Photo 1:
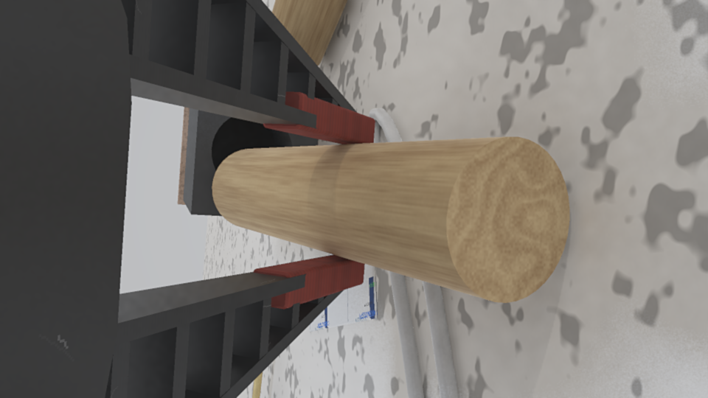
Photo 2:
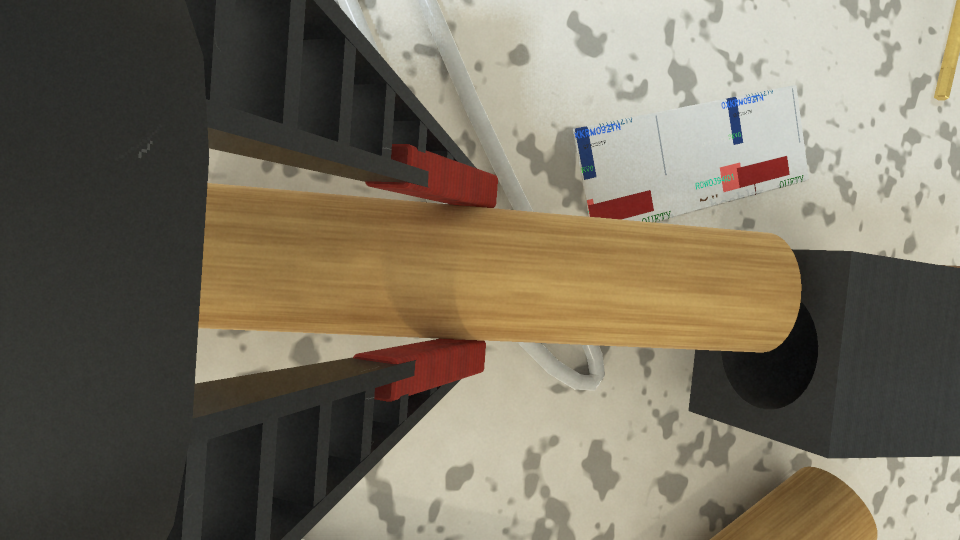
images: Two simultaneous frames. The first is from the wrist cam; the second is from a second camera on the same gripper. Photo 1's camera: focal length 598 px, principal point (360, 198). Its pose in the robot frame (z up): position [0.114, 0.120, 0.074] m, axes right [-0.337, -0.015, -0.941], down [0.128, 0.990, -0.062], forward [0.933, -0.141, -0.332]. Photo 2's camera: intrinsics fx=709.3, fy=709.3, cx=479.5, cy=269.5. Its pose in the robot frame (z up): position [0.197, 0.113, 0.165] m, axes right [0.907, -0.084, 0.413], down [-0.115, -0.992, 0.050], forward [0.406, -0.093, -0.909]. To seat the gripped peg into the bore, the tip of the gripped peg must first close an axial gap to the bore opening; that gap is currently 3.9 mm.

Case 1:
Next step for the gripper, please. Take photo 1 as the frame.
Tilt the gripped peg's rear end 11° to the left, pivoting on its leading end. Move the gripped peg 1.4 mm to the right and 12.9 mm toward the top of the picture. Then push it straight in.
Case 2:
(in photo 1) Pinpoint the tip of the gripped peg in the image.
(251, 188)
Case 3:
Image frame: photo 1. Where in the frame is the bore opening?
(253, 152)
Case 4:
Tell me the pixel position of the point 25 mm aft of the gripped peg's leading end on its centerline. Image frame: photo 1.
(278, 192)
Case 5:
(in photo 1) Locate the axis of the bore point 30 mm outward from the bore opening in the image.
(268, 153)
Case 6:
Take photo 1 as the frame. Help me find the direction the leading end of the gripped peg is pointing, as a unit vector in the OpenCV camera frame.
[-0.50, -0.05, 0.86]
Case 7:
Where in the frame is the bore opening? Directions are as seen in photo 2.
(765, 347)
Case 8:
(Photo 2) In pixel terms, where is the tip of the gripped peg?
(760, 292)
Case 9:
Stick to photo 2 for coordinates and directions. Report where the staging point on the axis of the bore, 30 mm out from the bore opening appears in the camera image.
(666, 340)
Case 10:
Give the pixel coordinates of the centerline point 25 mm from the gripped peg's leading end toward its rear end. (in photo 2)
(665, 285)
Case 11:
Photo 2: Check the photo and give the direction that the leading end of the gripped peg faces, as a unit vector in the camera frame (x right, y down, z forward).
[0.97, 0.07, 0.24]
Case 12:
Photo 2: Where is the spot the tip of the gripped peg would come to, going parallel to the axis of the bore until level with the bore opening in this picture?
(772, 293)
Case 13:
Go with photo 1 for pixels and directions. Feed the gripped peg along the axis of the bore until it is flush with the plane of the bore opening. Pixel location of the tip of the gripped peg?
(249, 188)
